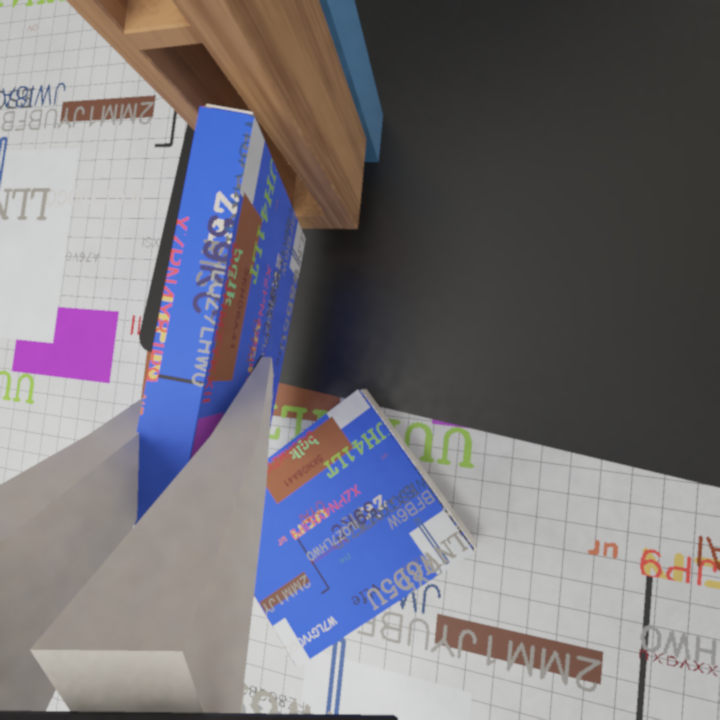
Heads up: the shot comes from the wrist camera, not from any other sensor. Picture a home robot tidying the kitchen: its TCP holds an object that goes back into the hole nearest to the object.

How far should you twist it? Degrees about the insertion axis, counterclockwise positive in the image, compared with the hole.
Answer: +13
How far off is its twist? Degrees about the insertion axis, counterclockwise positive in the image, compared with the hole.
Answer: -13
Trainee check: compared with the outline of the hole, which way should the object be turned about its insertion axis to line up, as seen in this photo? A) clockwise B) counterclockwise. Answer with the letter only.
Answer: B
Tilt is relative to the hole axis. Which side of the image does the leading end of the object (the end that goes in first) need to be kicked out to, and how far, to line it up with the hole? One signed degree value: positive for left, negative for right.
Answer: 4°
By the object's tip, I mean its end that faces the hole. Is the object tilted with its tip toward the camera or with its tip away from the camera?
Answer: It's tilted 2° with its tip toward the camera.
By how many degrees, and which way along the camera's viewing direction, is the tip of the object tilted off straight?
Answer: 2° toward the camera
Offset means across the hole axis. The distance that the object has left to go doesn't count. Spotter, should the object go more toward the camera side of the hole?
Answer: Yes
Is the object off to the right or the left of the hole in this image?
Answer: The right
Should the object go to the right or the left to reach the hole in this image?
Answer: The left
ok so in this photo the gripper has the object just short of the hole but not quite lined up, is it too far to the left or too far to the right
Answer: too far to the right
